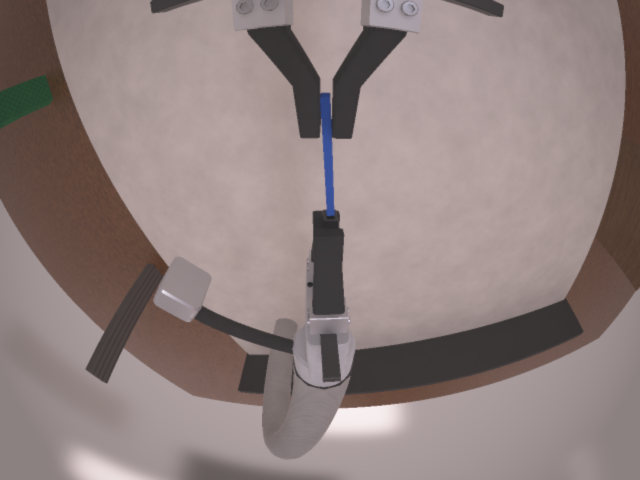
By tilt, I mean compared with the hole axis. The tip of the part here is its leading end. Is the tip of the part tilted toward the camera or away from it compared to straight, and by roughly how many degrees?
Away from the camera, 11°

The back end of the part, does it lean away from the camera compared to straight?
No

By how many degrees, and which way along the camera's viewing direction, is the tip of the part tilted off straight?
11° away from the camera

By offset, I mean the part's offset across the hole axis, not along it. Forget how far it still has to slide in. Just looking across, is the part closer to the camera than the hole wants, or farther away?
closer

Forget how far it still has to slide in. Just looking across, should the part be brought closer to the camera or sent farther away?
farther away

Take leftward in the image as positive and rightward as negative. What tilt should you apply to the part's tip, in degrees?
3°

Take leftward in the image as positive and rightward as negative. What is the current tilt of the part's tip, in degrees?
-3°
